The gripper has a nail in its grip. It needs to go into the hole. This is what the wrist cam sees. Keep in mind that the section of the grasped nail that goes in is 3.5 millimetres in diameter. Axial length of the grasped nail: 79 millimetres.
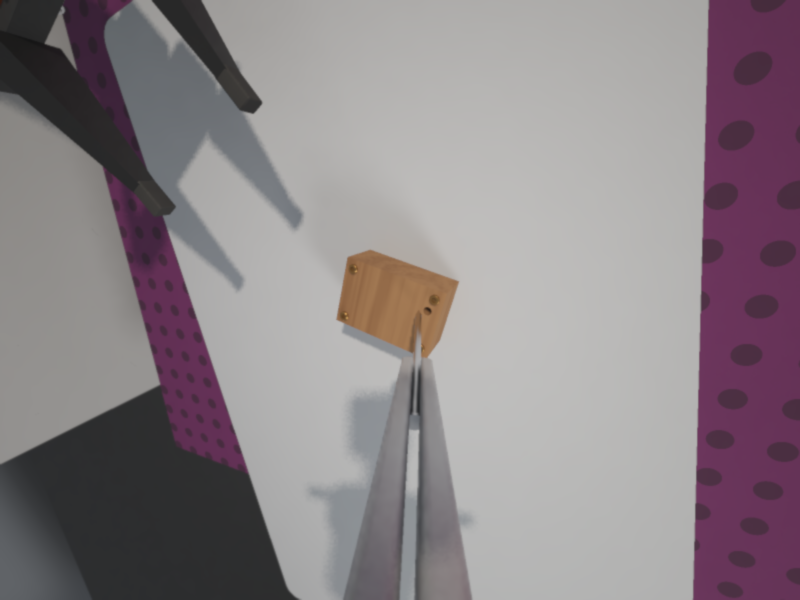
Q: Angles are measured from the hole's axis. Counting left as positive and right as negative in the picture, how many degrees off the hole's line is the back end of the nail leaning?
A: -18°

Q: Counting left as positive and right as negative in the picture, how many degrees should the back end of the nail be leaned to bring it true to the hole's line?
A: 18°

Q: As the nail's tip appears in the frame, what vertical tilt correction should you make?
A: Tip tilted down

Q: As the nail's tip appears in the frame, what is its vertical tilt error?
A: Tip tilted up

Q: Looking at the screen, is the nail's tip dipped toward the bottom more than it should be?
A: No

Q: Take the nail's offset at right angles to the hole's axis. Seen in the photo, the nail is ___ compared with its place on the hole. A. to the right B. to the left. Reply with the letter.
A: B

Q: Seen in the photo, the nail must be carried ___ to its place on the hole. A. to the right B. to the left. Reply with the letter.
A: A
